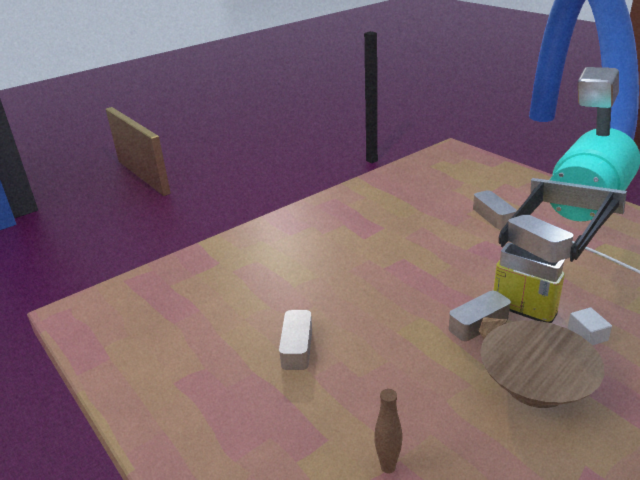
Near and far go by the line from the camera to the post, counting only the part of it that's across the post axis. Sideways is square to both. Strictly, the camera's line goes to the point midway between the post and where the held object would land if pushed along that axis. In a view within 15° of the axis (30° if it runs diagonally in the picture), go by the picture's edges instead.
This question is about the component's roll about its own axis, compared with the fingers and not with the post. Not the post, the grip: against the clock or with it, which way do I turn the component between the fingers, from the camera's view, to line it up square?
against
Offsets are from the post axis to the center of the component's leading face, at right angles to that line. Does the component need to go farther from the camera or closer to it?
Farther from the camera, by 6.0 mm.
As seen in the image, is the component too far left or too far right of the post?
Too far right
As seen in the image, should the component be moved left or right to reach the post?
Left
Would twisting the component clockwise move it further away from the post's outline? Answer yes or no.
Yes
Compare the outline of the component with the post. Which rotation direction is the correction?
Counterclockwise
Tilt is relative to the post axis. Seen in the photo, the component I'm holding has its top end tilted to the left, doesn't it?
Yes
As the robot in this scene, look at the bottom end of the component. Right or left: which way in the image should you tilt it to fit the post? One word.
left
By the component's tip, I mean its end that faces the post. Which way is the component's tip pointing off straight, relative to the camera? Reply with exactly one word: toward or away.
toward
